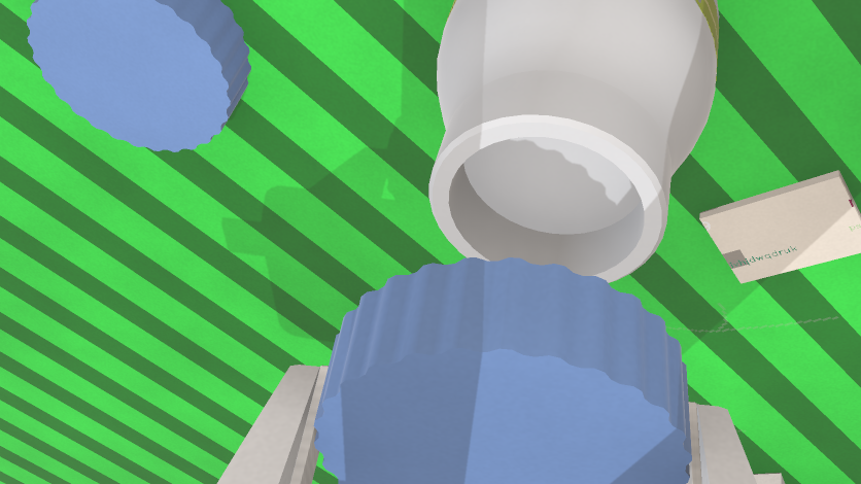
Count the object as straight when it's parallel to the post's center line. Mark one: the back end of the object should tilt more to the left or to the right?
left

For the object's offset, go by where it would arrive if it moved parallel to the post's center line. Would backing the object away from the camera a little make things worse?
No

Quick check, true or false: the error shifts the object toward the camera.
True
